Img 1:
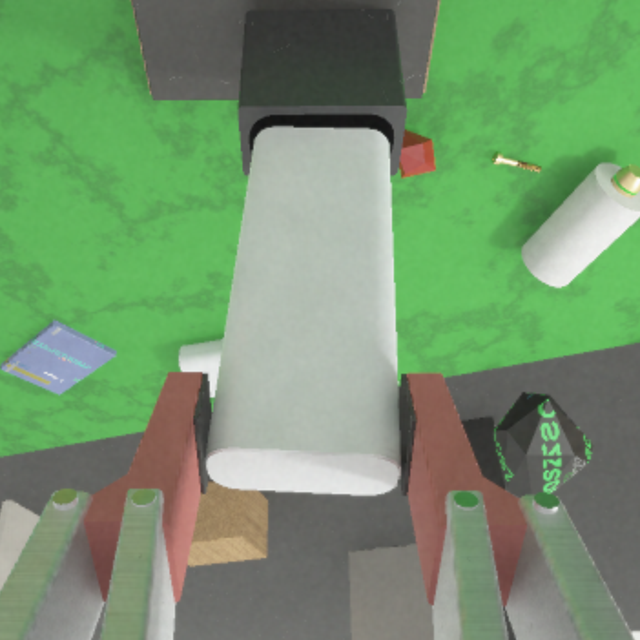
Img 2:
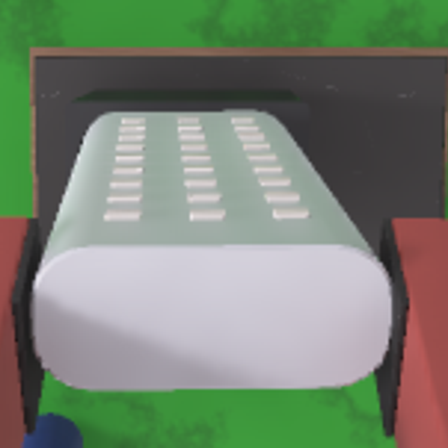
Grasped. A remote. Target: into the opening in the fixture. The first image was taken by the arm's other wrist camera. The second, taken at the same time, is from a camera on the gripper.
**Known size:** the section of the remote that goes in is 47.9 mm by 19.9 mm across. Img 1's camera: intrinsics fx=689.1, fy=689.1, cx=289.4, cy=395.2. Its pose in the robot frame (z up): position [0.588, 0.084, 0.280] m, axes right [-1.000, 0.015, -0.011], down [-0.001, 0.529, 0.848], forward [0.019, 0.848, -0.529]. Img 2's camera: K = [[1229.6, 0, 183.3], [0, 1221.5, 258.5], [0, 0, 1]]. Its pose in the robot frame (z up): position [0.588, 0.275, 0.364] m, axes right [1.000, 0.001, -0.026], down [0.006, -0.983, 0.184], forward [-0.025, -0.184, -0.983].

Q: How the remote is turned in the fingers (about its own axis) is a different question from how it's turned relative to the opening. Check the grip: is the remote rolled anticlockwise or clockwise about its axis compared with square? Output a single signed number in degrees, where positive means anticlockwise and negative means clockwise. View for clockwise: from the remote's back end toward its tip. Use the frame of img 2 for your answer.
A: 0

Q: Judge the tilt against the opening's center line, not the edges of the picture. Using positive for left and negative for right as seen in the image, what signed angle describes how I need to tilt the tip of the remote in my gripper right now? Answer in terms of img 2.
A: -3°

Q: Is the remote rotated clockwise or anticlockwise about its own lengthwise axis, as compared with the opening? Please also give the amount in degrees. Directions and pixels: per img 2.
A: 0 deg

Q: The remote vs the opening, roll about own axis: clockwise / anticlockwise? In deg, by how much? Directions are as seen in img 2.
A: 0 deg

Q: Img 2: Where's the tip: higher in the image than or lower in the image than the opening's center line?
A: Higher

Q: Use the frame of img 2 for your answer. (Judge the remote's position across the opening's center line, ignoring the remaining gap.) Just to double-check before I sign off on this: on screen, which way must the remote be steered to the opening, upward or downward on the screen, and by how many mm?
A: Downward, 3 mm

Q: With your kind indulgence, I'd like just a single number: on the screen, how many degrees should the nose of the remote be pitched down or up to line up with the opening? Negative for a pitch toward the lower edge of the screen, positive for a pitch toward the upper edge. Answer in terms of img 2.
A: -4°

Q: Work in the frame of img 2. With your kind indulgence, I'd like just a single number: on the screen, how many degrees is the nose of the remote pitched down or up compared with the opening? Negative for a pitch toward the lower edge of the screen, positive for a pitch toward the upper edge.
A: +4°
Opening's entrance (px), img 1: [321, 142]
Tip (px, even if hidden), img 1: [321, 152]
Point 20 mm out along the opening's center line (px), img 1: [322, 181]
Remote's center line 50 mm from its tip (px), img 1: [315, 248]
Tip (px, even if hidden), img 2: [186, 153]
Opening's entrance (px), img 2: [186, 163]
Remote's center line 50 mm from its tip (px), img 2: [193, 196]
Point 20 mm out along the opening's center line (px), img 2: [184, 173]
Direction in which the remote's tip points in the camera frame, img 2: [-0.02, -0.25, 0.97]
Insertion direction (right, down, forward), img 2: [0.03, -0.18, 0.98]
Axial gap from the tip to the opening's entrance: 2 mm
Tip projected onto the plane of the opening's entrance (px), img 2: [186, 152]
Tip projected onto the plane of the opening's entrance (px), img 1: [321, 149]

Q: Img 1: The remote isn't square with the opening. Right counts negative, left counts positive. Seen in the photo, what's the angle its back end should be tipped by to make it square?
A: -3°

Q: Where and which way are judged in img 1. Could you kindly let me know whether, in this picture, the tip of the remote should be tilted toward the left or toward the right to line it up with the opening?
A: The tip should be tilted toward the left.
